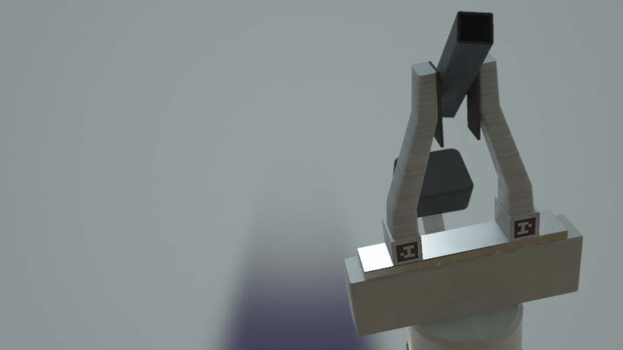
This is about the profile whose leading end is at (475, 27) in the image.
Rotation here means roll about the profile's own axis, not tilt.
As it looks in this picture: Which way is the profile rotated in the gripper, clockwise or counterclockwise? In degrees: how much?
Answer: 16° clockwise
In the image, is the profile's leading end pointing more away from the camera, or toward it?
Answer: Toward
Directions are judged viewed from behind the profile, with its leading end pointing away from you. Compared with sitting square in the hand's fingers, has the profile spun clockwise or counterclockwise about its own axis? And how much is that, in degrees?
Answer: 16° counterclockwise
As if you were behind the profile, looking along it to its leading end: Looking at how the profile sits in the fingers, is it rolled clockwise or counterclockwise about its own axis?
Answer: Counterclockwise
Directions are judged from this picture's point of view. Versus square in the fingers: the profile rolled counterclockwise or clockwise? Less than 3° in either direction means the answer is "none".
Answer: Clockwise
